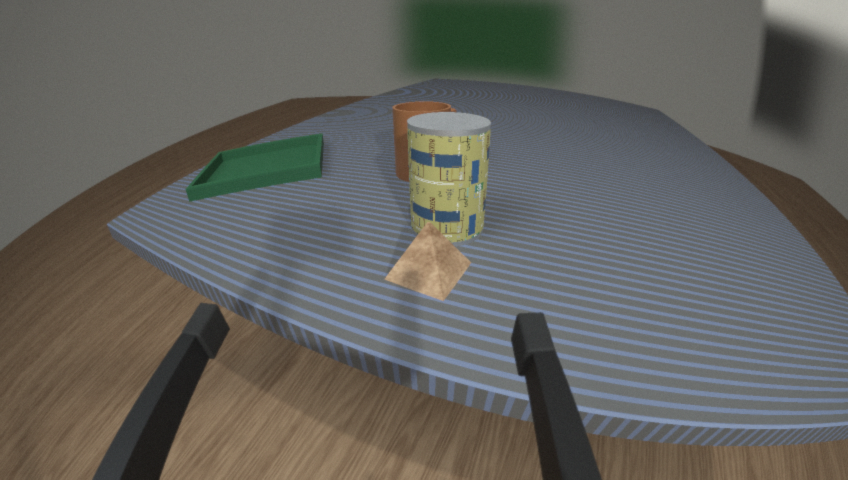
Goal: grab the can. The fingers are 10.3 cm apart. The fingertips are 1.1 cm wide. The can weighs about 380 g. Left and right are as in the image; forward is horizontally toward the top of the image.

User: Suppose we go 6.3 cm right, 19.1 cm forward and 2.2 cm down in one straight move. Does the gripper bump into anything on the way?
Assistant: No
